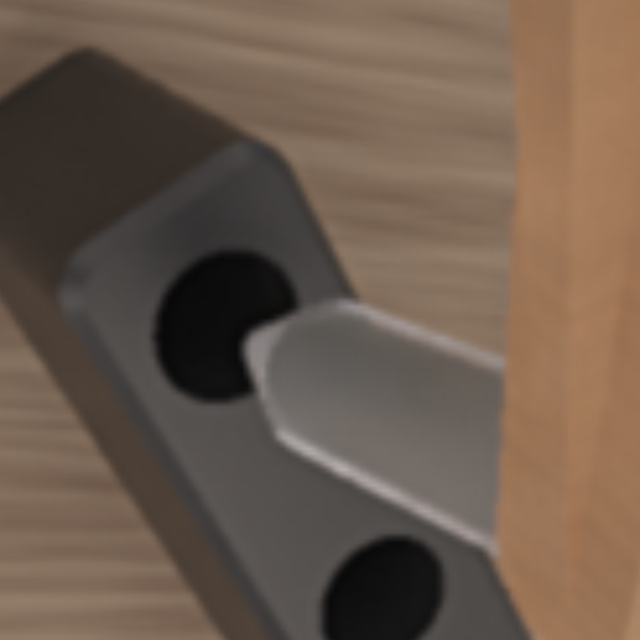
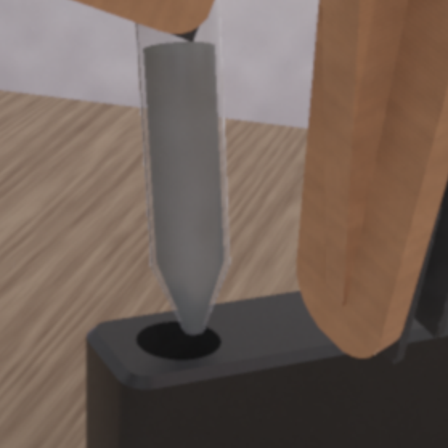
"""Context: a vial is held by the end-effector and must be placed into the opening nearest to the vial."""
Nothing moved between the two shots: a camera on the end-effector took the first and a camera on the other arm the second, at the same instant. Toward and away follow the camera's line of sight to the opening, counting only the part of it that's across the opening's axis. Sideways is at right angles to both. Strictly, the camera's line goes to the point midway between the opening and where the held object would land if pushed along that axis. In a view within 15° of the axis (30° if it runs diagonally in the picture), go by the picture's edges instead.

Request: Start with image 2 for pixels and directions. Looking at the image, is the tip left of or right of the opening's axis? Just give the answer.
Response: Right
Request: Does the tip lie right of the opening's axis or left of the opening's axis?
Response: Right
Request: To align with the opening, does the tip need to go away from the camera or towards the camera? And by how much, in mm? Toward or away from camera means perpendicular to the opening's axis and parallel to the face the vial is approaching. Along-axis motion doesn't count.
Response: Towards, 3.8 mm
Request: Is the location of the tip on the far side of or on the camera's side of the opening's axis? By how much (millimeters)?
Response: Far side, 3.8 mm
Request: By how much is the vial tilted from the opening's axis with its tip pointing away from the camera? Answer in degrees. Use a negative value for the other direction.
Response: -5
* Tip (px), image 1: (262, 348)
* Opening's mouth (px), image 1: (227, 327)
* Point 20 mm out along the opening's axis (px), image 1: (309, 391)
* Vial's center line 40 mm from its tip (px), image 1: (475, 443)
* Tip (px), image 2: (193, 330)
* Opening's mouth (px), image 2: (178, 340)
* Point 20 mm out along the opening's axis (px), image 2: (182, 249)
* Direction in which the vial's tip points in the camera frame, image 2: [0.05, 0.94, 0.35]
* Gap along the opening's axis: 0.3 mm
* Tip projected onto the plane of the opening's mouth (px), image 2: (193, 332)
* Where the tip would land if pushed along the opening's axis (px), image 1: (261, 347)
